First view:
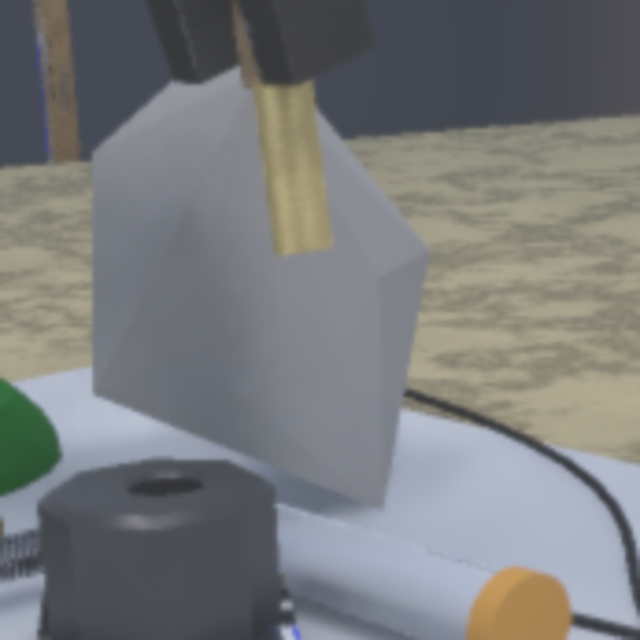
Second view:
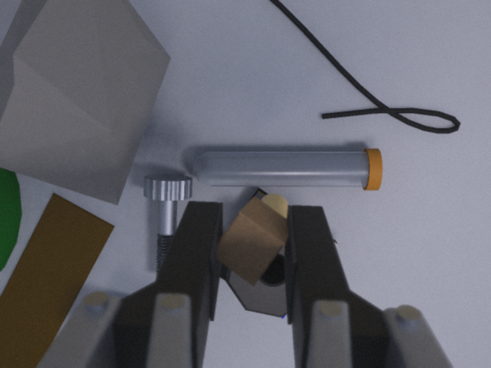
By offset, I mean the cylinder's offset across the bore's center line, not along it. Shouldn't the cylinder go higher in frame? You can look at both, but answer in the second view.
No
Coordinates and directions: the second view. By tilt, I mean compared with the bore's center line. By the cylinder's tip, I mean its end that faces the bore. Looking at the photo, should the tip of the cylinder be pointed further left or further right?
It should be pointed further left.
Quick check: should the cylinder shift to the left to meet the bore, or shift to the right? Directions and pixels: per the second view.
It should shift to the right.
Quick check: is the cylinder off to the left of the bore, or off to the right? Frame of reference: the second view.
It's off to the left.
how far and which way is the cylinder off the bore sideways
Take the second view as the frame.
1.3 mm left
